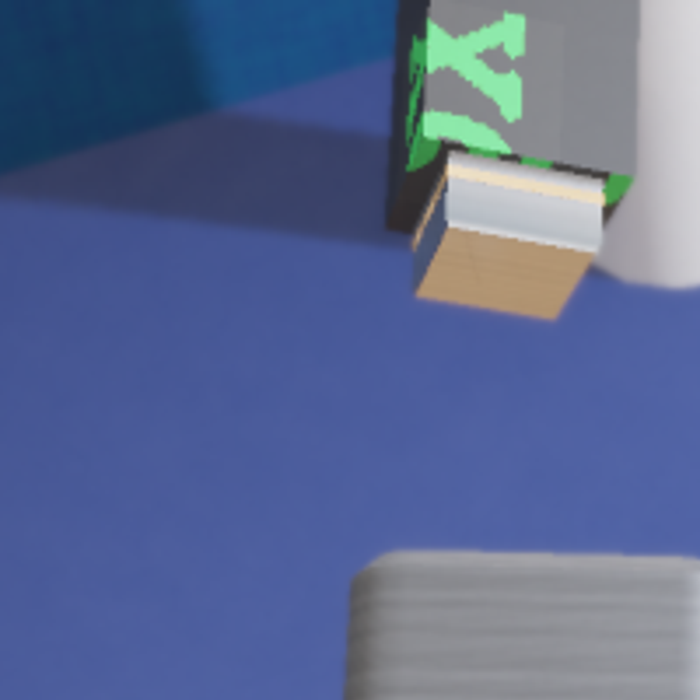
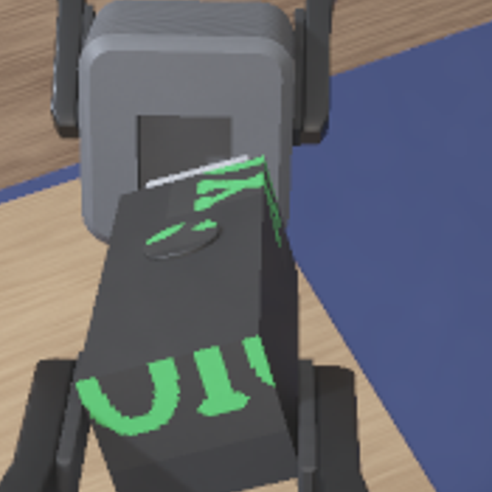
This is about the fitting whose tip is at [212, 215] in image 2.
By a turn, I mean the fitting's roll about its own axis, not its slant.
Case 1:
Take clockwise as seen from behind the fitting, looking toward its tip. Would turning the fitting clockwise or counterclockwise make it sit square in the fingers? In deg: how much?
Clockwise, 17°

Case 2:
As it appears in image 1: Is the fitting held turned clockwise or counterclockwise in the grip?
Clockwise

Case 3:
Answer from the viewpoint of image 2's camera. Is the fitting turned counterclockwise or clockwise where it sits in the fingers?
Counterclockwise

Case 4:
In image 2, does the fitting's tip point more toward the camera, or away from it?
Away
